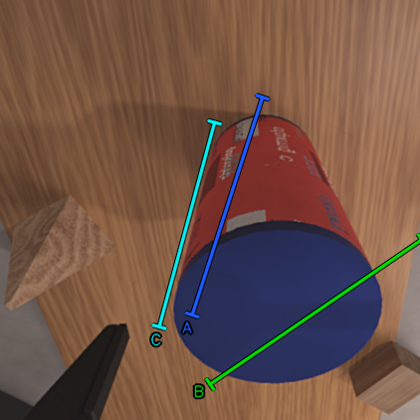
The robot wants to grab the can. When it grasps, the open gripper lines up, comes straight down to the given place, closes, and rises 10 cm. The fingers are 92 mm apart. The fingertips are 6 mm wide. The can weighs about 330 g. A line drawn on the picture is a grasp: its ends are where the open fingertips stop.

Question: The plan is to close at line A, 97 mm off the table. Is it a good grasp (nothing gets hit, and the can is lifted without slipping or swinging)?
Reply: No.
